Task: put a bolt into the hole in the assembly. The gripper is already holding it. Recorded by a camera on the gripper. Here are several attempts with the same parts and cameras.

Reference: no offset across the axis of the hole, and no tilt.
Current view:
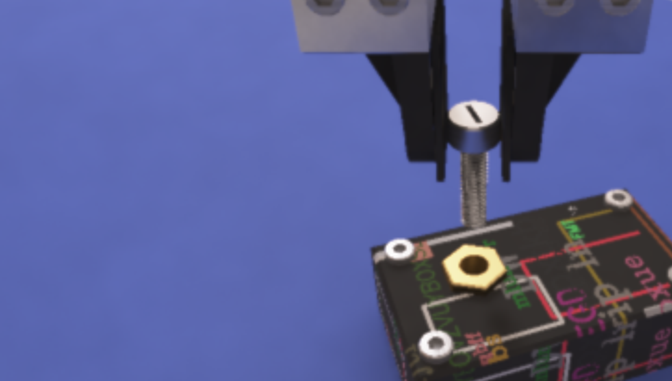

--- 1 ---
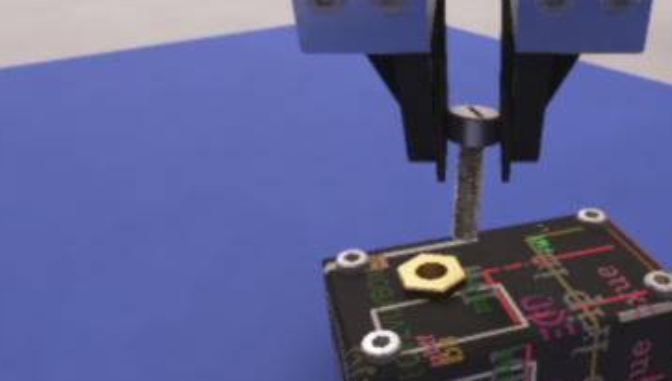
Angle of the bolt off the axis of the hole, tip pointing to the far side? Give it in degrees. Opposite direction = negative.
-4
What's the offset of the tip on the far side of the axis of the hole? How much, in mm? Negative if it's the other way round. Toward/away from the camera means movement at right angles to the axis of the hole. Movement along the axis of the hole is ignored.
+2.9
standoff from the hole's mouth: 5.7 mm

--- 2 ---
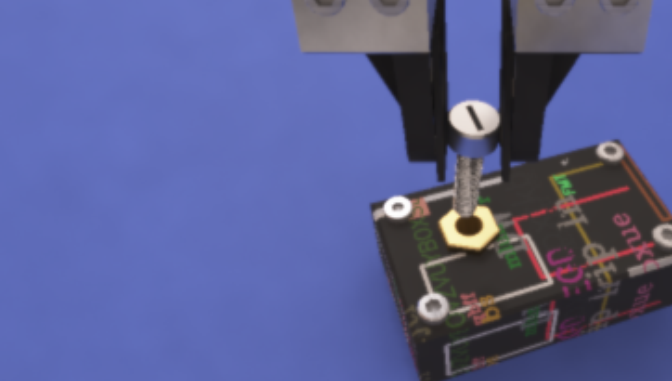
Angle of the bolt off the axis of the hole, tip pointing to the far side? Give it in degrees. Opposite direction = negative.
0
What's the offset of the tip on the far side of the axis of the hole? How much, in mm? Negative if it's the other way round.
-4.9
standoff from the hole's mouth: 11.7 mm

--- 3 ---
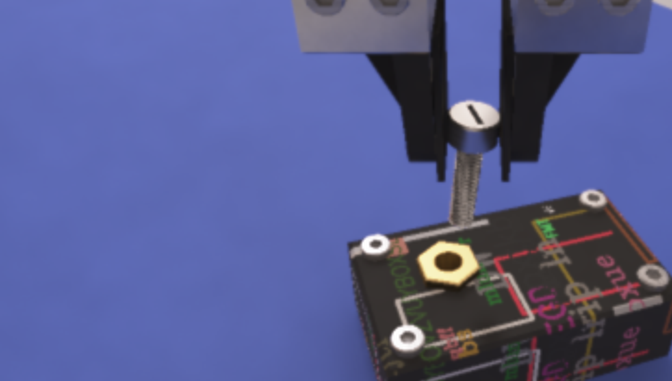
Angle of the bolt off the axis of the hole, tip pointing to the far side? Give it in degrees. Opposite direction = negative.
+1
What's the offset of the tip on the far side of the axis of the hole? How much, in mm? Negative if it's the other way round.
-2.1
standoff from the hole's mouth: 13.2 mm

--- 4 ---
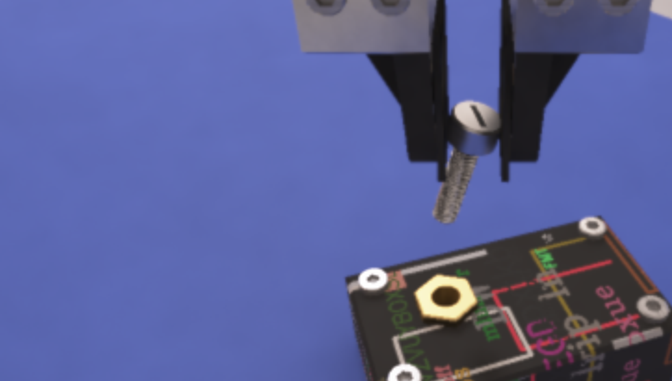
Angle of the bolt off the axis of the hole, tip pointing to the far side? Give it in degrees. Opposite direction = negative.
+4
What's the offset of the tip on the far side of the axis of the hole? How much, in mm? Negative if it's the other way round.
+3.8
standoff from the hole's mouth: 18.8 mm

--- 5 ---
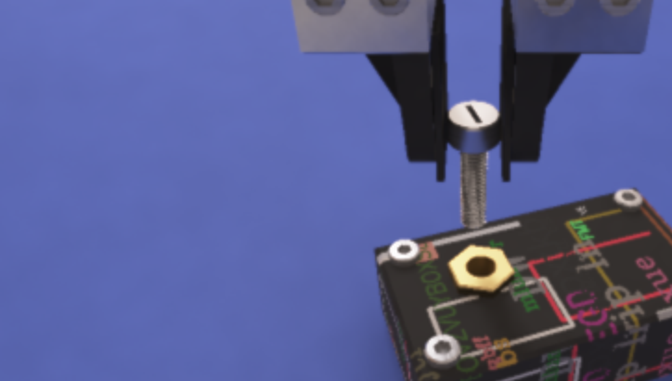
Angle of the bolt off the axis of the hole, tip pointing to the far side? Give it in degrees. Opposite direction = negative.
0
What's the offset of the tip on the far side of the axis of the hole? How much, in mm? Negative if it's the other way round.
+2.9
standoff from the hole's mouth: 9.4 mm
